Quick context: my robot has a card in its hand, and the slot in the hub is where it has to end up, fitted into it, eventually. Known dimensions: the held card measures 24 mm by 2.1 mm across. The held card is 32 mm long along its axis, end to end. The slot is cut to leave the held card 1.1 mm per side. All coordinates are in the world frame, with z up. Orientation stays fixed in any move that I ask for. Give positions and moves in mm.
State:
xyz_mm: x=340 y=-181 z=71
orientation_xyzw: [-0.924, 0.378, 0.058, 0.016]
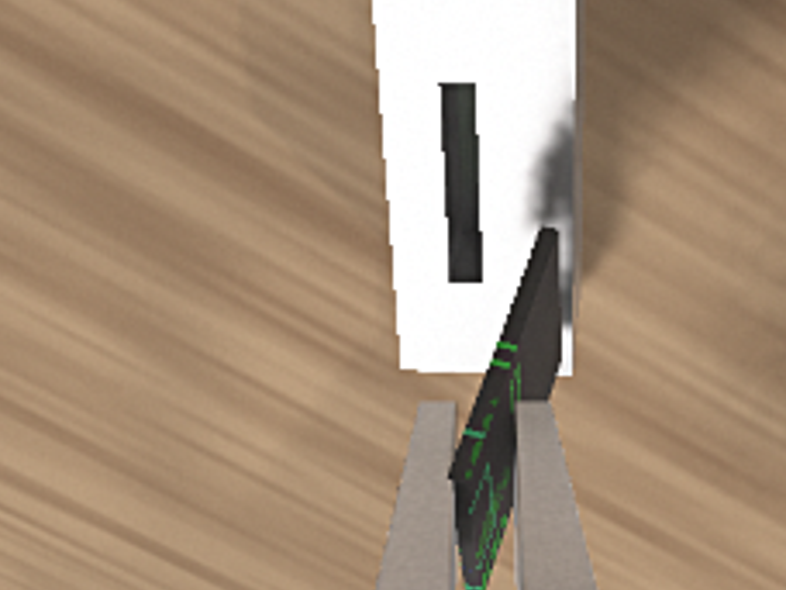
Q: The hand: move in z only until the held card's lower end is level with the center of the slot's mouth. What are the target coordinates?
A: x=340 y=-181 z=63
